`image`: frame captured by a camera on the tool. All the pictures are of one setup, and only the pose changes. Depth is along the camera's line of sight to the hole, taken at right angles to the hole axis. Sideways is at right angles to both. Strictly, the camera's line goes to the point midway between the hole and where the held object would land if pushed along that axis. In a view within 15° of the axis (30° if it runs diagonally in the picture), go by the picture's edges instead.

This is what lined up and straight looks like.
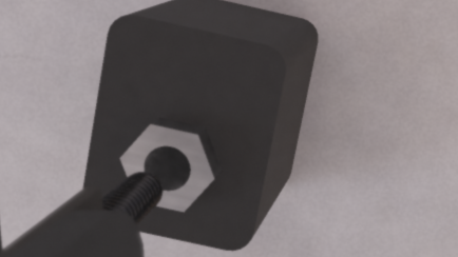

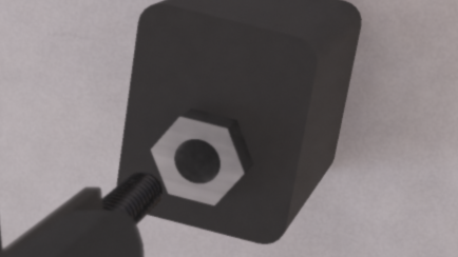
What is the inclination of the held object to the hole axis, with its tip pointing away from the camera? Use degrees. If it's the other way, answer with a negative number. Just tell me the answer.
+7
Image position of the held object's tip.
[143, 189]
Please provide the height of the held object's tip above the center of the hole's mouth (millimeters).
8 mm

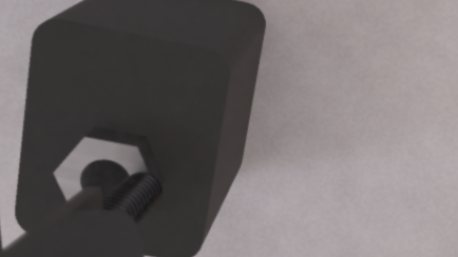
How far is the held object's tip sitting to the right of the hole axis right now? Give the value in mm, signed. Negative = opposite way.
+6
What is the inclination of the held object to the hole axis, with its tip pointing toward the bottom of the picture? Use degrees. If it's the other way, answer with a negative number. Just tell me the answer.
+6
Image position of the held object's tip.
[143, 189]
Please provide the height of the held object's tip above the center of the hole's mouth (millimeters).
2 mm

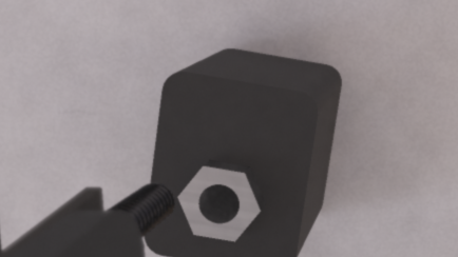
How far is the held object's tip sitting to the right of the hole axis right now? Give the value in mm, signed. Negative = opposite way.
-1
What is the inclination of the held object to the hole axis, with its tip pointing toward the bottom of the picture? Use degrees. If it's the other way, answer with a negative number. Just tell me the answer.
+2
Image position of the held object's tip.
[156, 201]
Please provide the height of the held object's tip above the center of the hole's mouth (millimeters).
28 mm

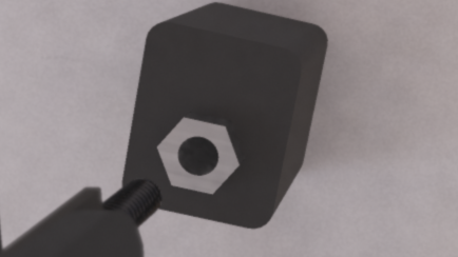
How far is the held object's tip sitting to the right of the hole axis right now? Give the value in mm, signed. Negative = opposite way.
+1
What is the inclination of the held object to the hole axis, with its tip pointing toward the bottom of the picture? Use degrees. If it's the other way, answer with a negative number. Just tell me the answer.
+2
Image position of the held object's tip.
[142, 196]
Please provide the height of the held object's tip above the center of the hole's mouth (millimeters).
30 mm

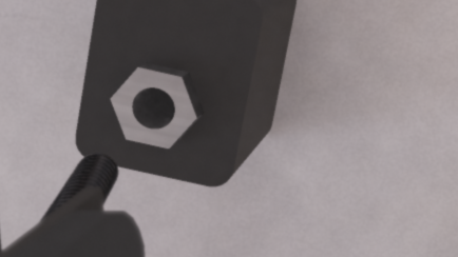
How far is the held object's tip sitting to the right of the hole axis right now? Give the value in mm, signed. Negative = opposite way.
0
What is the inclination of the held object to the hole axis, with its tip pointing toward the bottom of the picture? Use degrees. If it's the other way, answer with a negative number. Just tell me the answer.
-6
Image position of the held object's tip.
[98, 170]
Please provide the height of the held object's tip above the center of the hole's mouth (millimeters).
25 mm

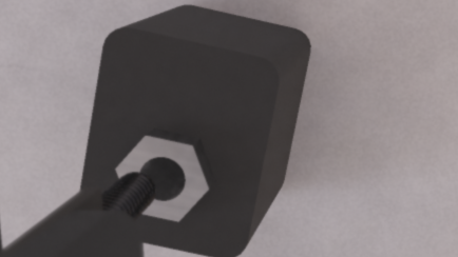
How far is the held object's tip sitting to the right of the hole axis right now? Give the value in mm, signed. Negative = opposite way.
0
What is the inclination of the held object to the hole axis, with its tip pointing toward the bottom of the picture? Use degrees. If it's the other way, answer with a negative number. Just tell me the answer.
0
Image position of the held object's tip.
[136, 190]
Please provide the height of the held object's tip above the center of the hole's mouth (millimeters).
12 mm

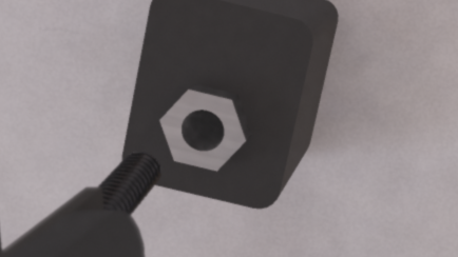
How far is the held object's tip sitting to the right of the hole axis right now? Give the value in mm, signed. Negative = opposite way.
-2
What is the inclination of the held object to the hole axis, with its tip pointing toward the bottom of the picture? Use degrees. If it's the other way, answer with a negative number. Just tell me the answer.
-6
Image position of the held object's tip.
[142, 169]
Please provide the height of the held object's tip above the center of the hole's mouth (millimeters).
23 mm
